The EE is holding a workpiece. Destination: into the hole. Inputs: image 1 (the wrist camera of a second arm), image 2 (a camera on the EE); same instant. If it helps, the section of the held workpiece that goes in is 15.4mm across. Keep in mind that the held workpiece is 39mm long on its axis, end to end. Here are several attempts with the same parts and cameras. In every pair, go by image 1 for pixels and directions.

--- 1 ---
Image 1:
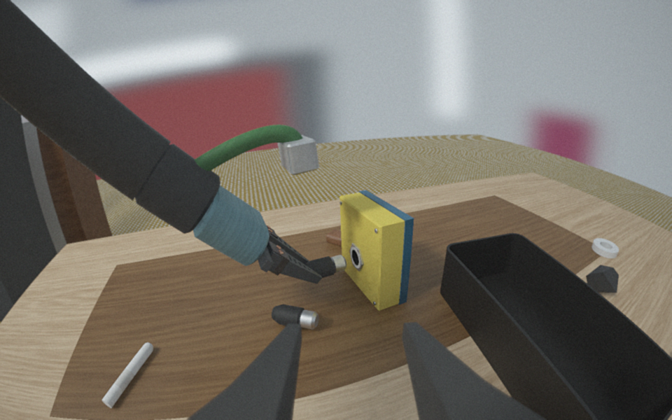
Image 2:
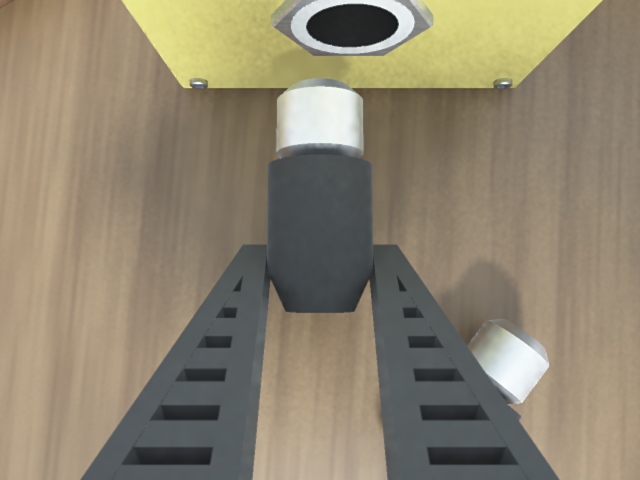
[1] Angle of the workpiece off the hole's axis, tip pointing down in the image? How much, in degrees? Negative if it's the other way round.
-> 0
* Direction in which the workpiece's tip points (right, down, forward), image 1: [0.92, -0.19, 0.35]

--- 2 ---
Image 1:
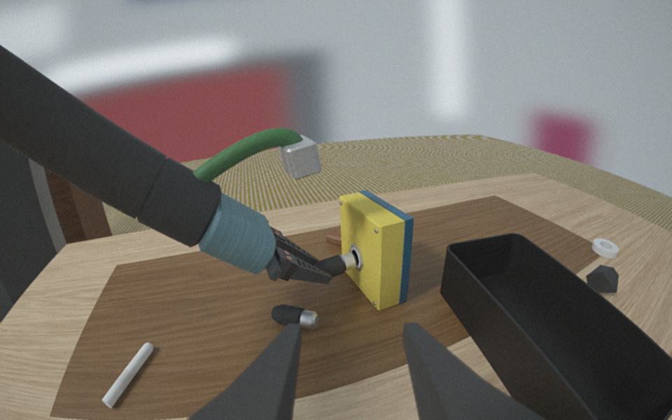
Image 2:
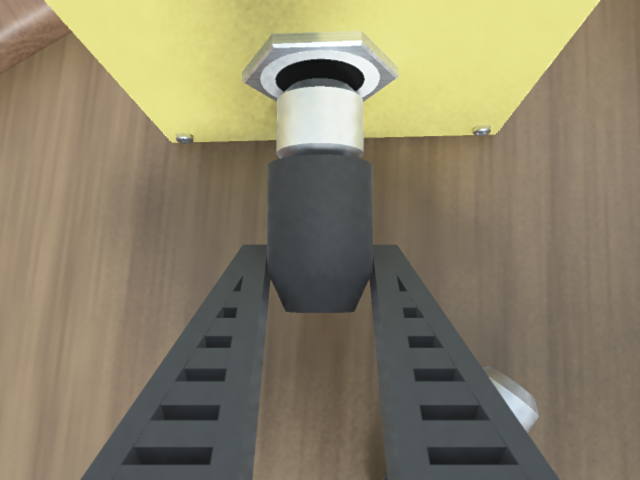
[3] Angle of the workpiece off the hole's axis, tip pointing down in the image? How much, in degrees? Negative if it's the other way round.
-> -4
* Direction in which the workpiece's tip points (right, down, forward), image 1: [0.92, -0.26, 0.30]

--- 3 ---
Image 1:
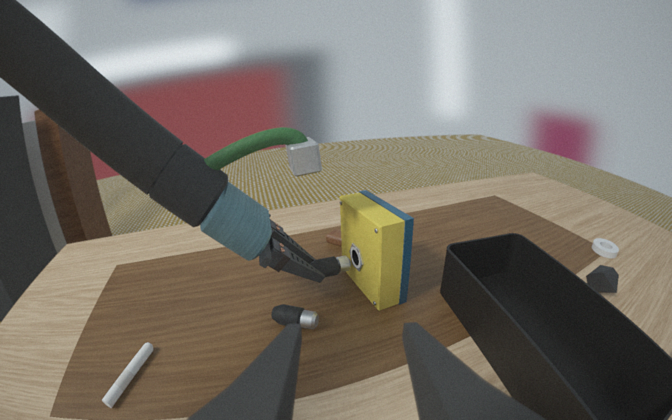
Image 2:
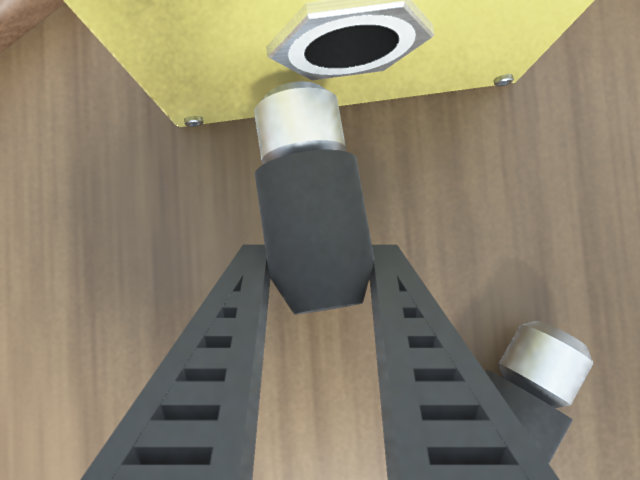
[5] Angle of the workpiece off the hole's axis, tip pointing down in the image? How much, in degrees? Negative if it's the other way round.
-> +3
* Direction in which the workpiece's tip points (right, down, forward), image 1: [0.91, -0.12, 0.39]
